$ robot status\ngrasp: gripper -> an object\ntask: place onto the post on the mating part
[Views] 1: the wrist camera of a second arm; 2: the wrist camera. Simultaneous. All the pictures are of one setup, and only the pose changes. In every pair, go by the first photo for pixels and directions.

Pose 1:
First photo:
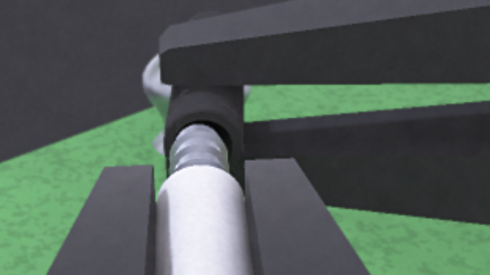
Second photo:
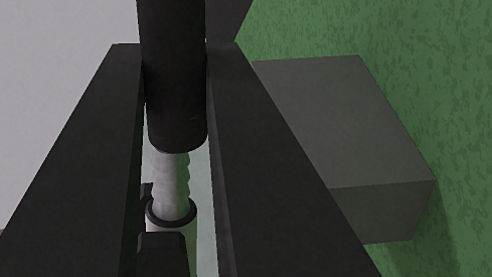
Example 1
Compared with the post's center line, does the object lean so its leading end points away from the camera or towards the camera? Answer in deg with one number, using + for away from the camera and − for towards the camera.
+2
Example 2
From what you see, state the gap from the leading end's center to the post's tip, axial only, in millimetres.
2.8 mm

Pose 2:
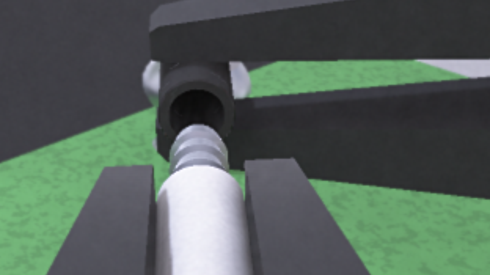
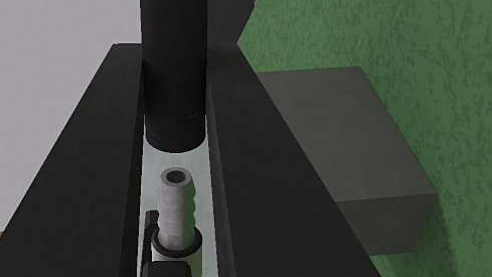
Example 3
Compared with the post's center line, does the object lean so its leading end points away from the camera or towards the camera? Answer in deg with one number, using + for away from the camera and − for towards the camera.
0
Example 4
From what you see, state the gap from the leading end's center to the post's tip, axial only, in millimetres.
10.0 mm

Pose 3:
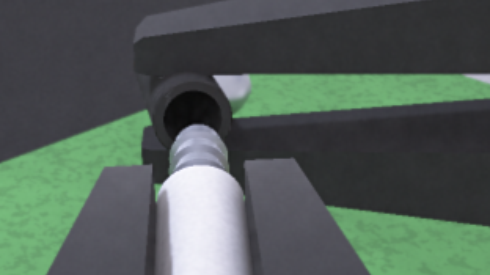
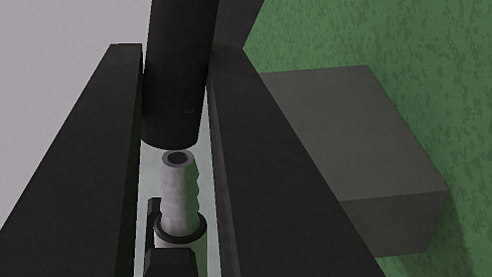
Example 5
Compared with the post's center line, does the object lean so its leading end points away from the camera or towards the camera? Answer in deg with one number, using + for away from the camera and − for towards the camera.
-9
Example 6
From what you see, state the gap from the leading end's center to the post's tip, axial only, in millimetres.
4.7 mm

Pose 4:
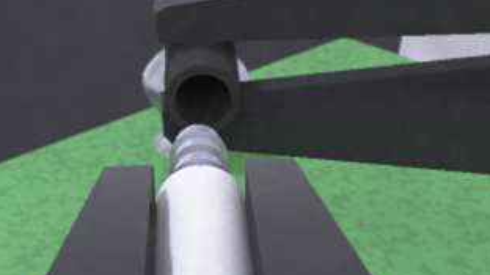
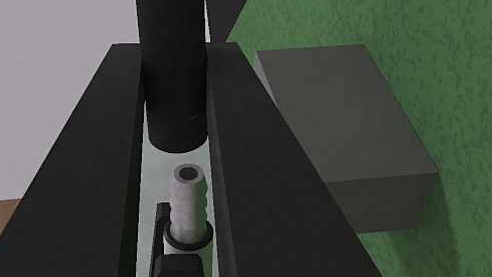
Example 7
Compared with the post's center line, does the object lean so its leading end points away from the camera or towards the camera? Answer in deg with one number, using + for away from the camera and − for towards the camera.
+2
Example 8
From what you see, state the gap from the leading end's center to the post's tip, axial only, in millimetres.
10.7 mm

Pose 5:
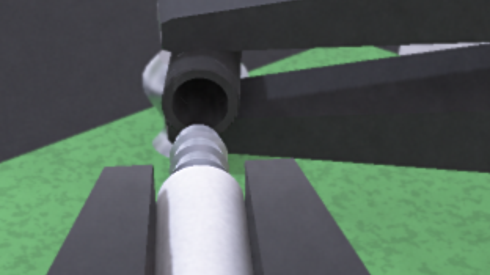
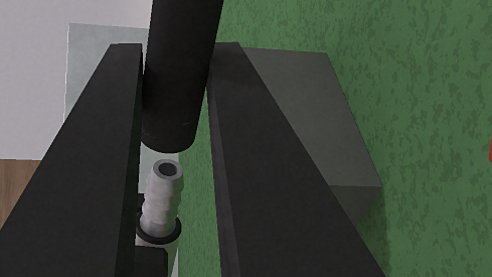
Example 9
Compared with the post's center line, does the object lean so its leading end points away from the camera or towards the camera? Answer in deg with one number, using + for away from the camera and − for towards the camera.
+1
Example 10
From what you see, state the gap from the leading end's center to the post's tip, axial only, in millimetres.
10.0 mm

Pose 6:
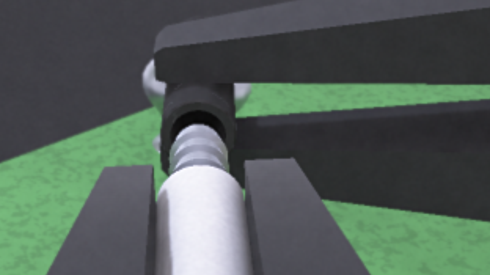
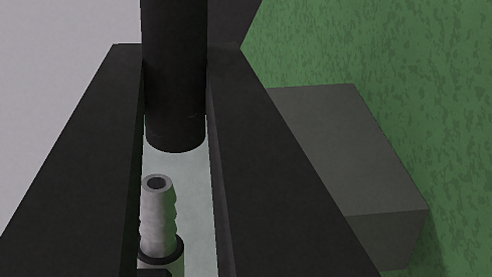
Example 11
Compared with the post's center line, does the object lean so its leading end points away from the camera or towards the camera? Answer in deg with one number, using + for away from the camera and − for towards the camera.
0
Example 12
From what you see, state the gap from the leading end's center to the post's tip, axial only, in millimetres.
11.3 mm
